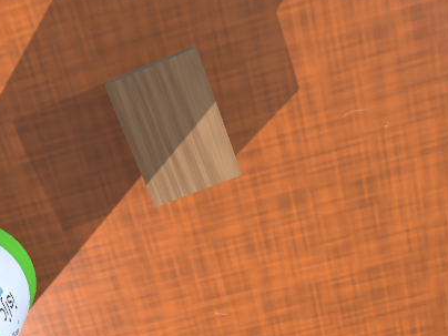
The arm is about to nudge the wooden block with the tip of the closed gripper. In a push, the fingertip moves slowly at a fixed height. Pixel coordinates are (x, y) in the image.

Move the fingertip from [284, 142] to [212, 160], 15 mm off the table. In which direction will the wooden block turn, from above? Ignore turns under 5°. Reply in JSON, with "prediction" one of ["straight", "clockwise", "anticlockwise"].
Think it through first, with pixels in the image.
In the image, it goes mostly left.
The center of mass is at [173, 126].
The push's line passes below the center of mass.
Pushing left, below the center of mass, turns it clockwise.
Answer: {"prediction": "clockwise"}
